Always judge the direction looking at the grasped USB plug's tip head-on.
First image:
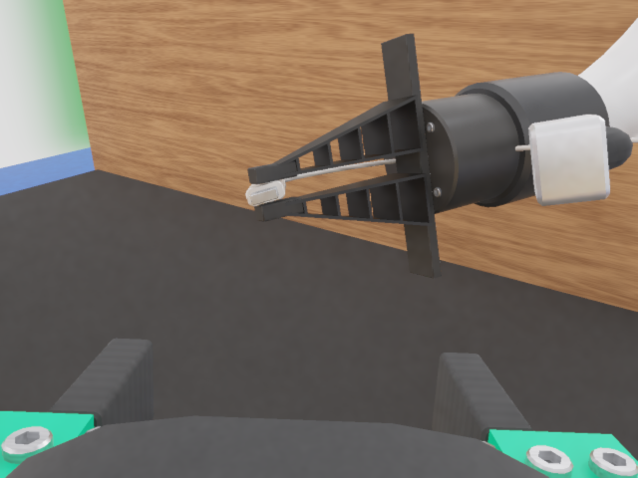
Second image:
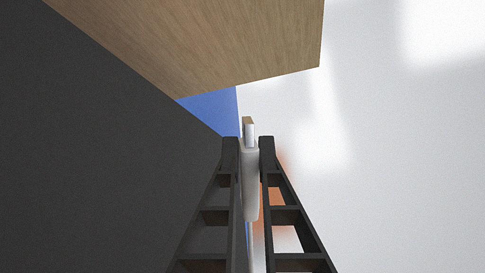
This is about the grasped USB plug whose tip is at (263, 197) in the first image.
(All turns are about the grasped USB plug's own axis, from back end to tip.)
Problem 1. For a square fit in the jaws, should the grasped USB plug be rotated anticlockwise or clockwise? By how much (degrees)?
7.1° clockwise

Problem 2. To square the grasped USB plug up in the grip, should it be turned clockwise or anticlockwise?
Clockwise
